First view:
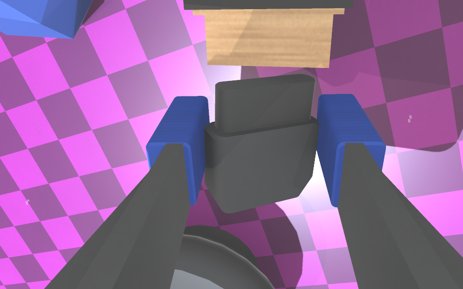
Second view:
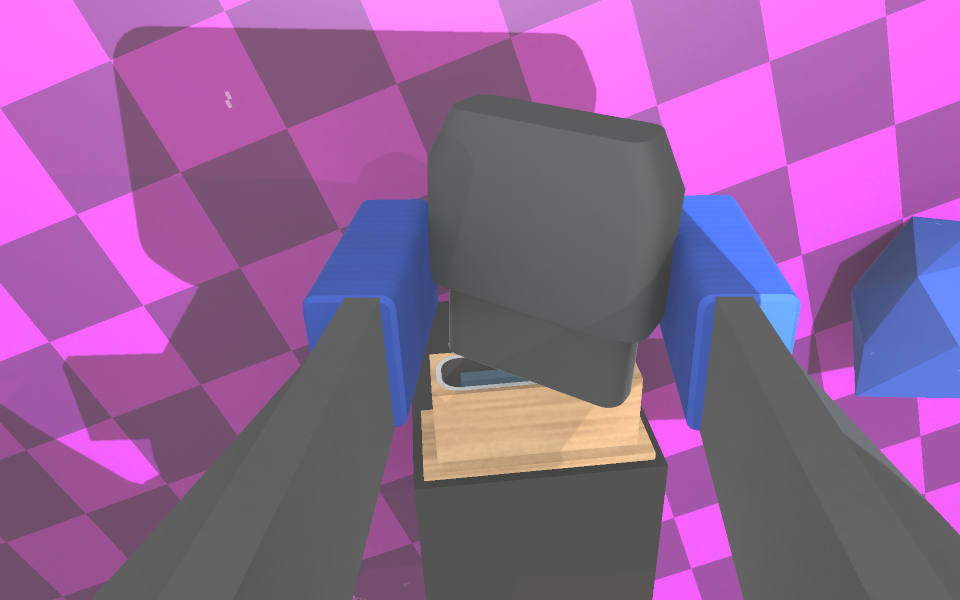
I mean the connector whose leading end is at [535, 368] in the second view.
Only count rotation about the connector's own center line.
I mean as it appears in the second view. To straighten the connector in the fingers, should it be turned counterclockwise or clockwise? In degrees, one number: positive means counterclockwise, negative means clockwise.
27
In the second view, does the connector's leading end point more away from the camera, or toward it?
Away
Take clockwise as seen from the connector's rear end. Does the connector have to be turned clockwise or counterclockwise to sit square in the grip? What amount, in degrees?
27 degrees counterclockwise
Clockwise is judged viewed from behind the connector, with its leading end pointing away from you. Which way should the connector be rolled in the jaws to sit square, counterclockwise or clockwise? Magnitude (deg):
27 degrees counterclockwise
